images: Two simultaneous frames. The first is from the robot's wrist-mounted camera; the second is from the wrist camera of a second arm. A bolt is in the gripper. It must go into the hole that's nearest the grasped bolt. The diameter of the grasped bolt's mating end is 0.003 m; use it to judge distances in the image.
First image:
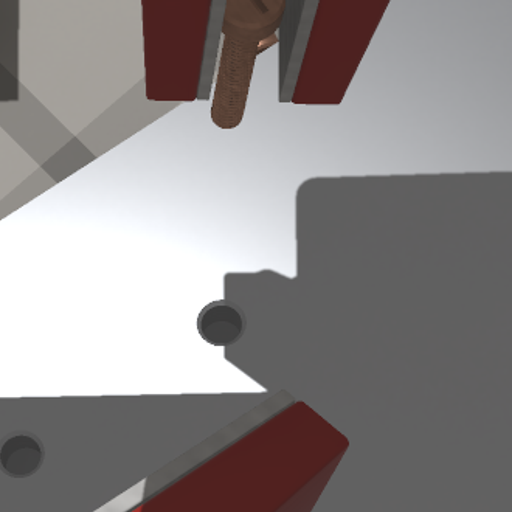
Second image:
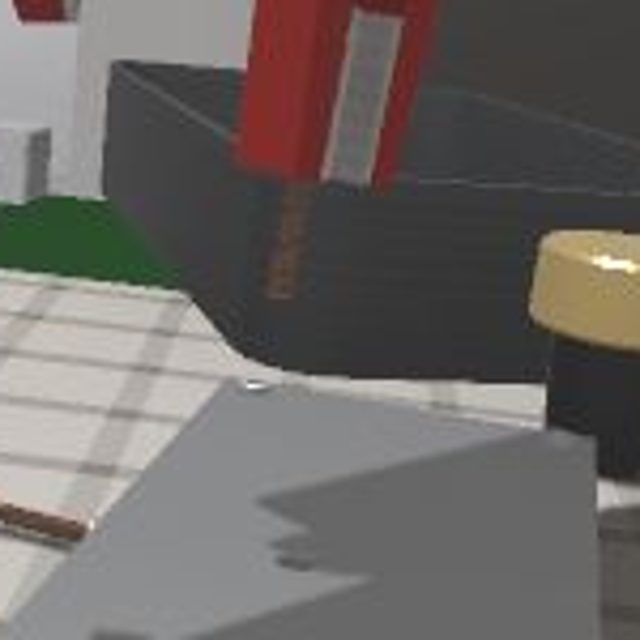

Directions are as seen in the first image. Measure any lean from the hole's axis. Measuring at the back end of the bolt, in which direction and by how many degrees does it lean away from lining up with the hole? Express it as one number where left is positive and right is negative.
-5.8°
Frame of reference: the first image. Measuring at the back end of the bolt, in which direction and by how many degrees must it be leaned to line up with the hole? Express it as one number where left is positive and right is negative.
+5.8°
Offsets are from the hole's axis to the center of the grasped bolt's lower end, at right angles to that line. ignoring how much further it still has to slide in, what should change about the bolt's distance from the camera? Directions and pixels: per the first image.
make it closer
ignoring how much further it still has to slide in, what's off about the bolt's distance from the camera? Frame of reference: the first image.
it's too far
